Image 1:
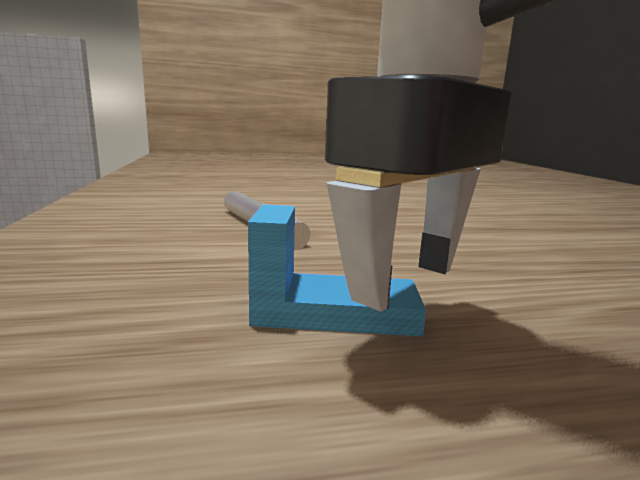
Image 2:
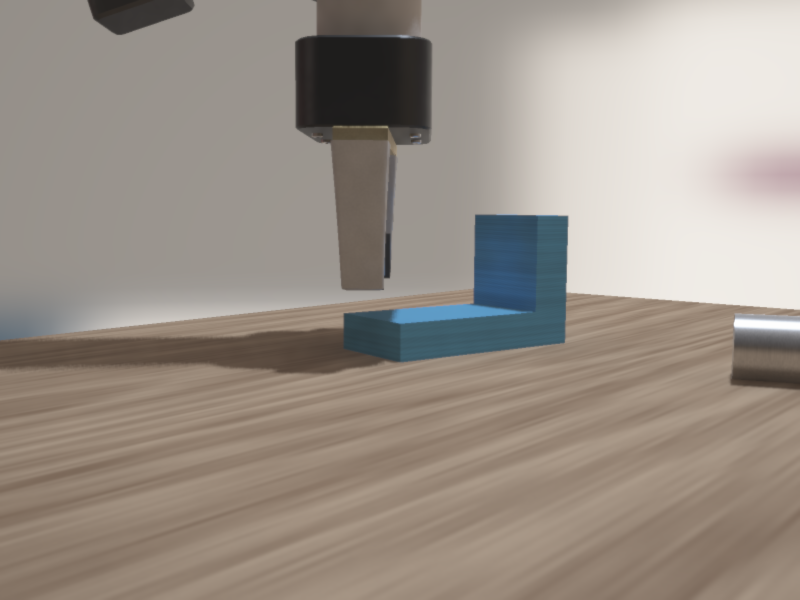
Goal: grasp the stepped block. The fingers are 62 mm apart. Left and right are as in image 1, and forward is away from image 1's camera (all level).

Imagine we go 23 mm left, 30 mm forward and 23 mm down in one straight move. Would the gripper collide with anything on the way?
Yes.
